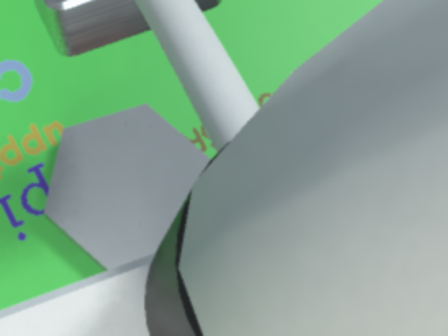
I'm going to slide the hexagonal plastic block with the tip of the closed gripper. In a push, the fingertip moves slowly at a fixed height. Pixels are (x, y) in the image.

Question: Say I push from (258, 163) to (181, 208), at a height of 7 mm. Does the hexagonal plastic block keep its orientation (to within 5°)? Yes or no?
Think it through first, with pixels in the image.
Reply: In the image, it goes mostly left.
The center of mass is at (127, 189).
The push's line passes below the center of mass.
Pushing left, below the center of mass, turns it clockwise.
Answer: No
